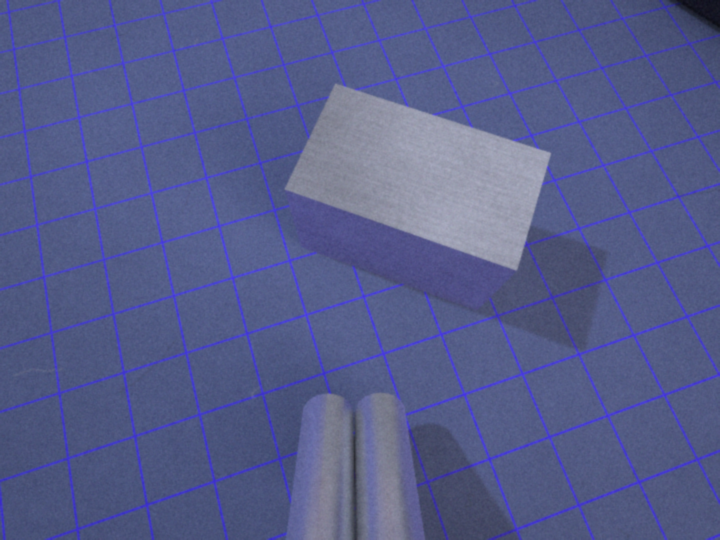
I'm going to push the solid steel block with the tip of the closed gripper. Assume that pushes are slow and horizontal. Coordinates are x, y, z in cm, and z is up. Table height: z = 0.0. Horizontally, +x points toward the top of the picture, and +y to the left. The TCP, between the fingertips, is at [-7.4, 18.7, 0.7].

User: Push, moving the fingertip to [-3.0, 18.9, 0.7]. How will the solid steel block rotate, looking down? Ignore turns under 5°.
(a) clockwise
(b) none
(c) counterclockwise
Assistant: a

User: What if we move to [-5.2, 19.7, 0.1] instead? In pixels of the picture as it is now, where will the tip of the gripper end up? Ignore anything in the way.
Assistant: [311, 331]

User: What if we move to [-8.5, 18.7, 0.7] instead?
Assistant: [354, 499]

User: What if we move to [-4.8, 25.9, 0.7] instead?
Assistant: [11, 306]
